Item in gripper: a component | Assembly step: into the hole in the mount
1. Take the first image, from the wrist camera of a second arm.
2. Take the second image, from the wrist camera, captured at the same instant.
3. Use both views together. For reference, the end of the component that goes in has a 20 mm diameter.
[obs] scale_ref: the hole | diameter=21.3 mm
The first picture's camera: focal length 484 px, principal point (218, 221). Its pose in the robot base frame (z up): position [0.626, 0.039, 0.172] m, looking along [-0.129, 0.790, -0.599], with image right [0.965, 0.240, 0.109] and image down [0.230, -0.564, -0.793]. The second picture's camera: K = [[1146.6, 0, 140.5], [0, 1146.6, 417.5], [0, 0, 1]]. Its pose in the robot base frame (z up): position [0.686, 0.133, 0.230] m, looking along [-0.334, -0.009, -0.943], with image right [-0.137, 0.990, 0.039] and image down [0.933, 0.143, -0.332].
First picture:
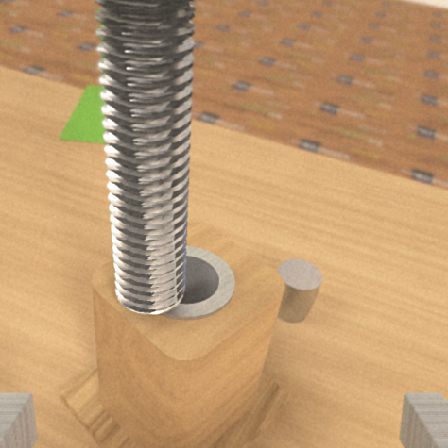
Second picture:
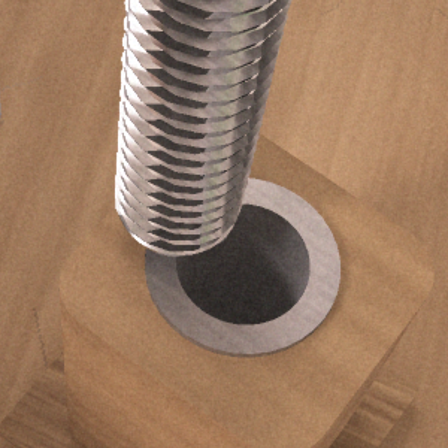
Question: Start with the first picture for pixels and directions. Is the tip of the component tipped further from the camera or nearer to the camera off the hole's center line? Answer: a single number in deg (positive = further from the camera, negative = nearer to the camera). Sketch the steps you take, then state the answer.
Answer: If it were straight, the component would be seen about 44° from end-on
It's seen about 45° from end-on
Its back end leans 45 - 44 = 1° further from the camera, so its tip points nearer to the camera
So: -1

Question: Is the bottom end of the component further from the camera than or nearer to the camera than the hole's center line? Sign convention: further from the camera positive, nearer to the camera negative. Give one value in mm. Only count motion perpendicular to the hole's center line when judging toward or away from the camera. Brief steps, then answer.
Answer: The first picture: tip at (150, 291), hole at (185, 278)
The second picture: tip at (177, 205), hole at (243, 263)
Let g be the gap along the axis, d the offset away from the first picture's camera, and s the offset to the right in the first picture
s ≈ -9.9 mm
In the first picture it looks -4.7 mm out along the axis: 0.72 g + 0.69 d + 0.03 s = -4.7
In the second picture it looks -12.4 mm across the axis (right is positive): 0.92 d + 0.39 s = -12.4
Solving: g = 2.8 mm, d = -9.3 mm
So: -9.3
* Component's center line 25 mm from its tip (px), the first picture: (149, 221)
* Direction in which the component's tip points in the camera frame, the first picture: [-0.07, 0.81, 0.59]
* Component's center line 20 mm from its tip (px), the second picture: (188, 128)
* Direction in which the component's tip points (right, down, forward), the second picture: [-0.05, 0.37, 0.93]
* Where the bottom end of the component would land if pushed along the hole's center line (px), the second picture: (176, 214)
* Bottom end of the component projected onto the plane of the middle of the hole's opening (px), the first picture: (150, 298)
